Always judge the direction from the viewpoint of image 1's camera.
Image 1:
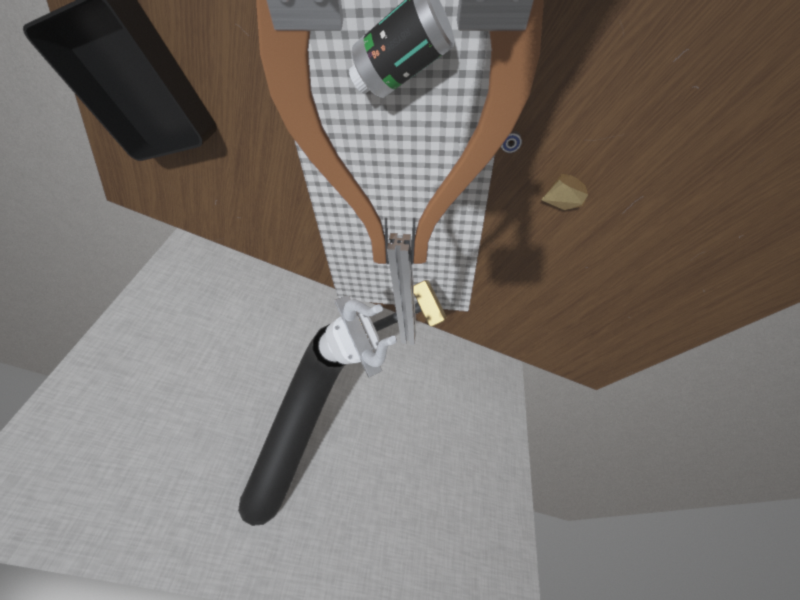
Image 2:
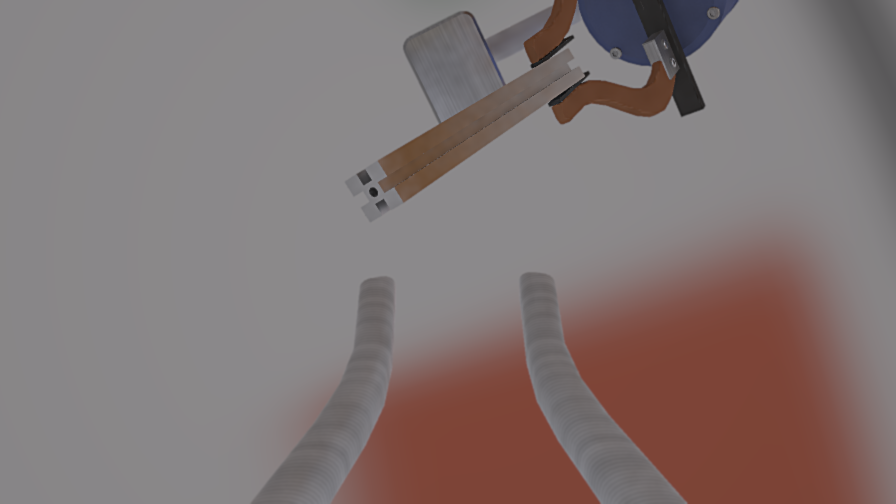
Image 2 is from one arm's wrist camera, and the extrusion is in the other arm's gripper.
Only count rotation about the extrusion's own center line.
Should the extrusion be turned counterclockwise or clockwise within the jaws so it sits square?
counterclockwise

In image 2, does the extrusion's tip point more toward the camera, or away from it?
toward
